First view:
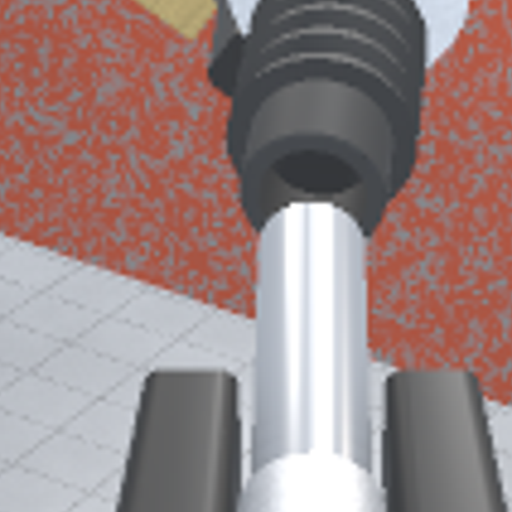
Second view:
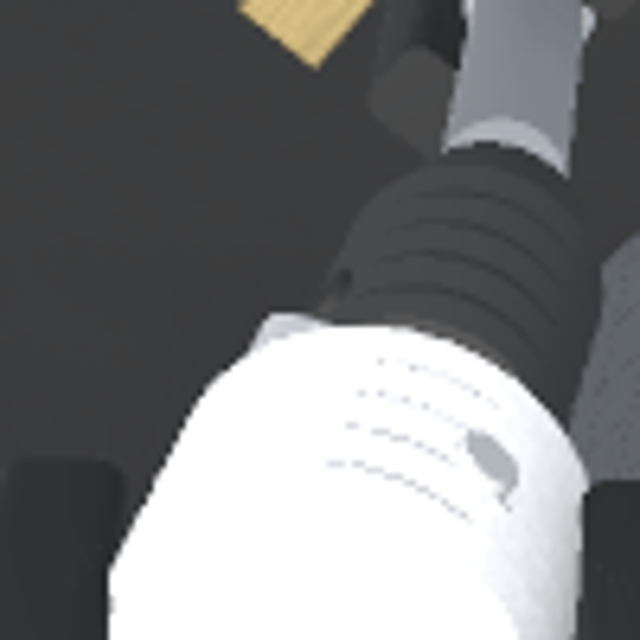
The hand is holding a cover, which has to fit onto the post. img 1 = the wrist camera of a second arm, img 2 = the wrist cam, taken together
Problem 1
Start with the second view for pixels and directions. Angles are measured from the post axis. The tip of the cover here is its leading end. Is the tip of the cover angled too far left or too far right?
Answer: Too far right

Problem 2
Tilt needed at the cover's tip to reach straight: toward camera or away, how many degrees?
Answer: Away, 3°
